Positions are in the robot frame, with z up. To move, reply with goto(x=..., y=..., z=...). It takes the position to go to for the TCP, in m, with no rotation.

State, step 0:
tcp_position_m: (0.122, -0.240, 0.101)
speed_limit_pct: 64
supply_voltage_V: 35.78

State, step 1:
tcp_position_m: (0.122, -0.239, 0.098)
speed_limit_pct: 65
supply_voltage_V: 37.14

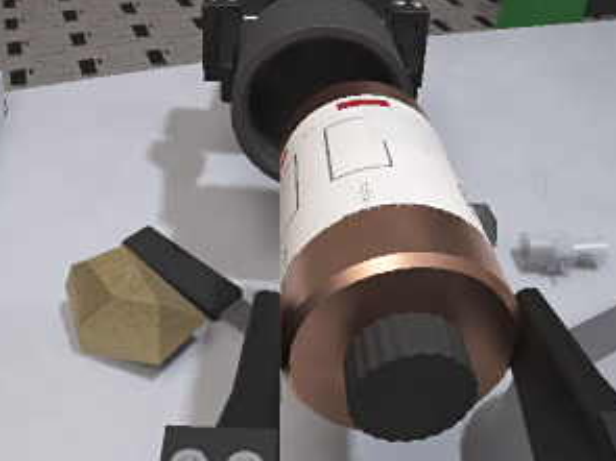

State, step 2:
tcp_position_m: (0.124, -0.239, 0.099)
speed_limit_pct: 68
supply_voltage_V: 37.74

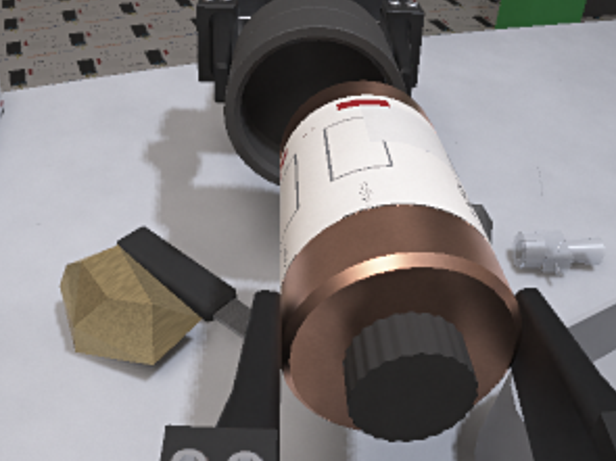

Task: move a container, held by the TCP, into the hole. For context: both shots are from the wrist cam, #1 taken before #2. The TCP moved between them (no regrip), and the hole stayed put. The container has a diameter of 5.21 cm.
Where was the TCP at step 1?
(0.122, -0.239, 0.098)

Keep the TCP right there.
goto(x=0.124, y=-0.239, z=0.099)
